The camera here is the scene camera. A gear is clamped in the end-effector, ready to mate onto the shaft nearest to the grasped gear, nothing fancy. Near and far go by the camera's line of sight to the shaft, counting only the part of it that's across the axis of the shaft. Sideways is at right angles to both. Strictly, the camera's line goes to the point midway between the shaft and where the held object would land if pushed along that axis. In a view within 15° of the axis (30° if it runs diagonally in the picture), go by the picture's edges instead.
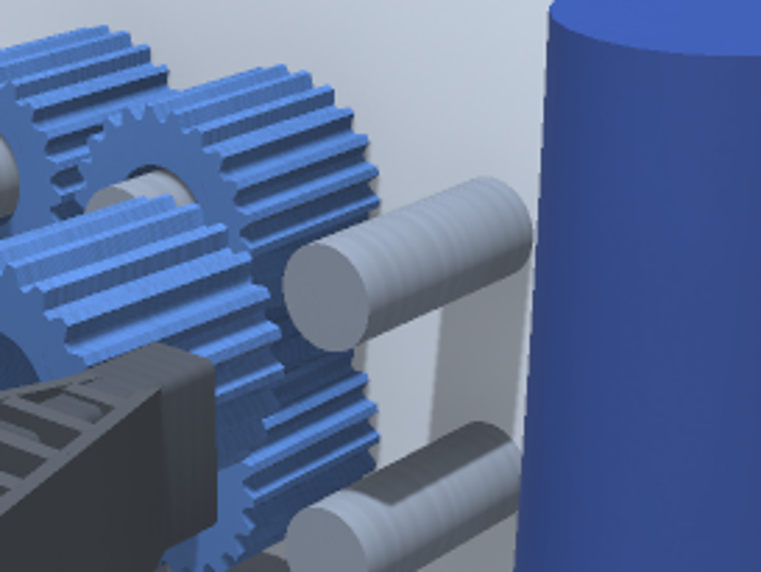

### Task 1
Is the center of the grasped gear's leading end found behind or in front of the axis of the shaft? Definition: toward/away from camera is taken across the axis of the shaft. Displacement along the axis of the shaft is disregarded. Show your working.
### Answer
Leading end at (181, 332), shaft at (325, 297)
Gap along the axis ≈ 22.8 mm
Pushed straight on, it lands at (325, 272)
Its miss has a component of 10.2 px toward the viewer
Scale that way ≈ 6.5 px/mm
Offset = 10.2 / 6.5 = 1.6 mm
Answer: in front
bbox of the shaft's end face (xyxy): [283, 243, 368, 351]
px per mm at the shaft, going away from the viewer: 6.5
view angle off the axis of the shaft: 45°
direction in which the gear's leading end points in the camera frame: [0.63, -0.18, 0.76]
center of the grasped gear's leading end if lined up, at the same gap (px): (181, 359)
